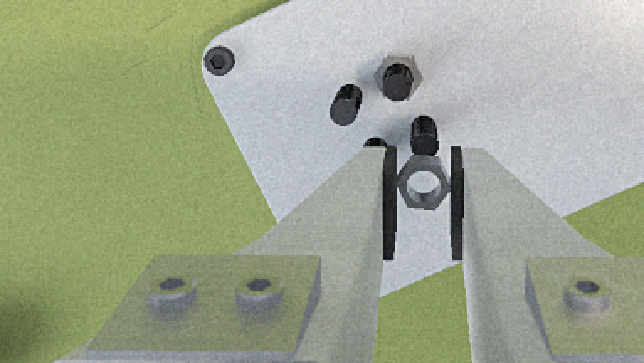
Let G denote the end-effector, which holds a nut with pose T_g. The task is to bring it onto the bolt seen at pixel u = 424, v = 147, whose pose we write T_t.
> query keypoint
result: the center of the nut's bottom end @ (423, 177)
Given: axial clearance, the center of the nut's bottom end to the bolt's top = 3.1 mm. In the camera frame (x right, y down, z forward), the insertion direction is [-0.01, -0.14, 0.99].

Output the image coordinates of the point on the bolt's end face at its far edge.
(425, 160)
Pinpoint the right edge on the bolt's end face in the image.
(438, 146)
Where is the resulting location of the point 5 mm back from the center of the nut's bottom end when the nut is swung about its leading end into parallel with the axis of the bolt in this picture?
(423, 185)
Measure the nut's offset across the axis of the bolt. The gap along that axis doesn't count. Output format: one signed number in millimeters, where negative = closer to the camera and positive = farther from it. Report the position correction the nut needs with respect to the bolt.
-5.4
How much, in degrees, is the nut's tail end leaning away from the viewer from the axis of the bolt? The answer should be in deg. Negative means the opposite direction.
4
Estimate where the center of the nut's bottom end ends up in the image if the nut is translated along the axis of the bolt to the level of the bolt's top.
(423, 172)
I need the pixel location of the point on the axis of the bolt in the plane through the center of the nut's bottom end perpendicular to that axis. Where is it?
(425, 151)
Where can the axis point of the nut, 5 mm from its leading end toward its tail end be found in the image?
(423, 186)
